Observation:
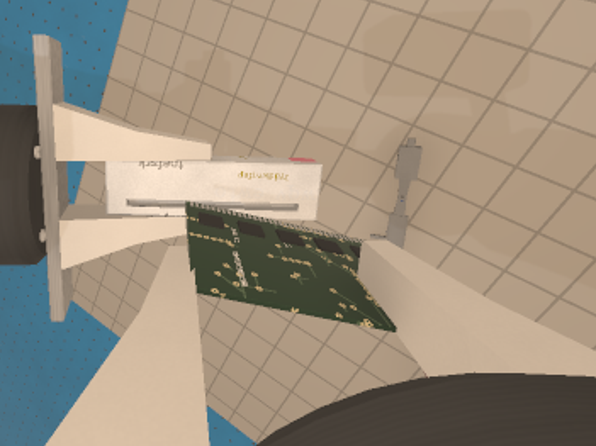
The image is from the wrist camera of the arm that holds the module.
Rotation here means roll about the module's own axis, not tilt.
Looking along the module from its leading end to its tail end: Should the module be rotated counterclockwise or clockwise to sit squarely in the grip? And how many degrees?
Clockwise, 15.3°
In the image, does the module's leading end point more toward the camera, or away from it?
Away
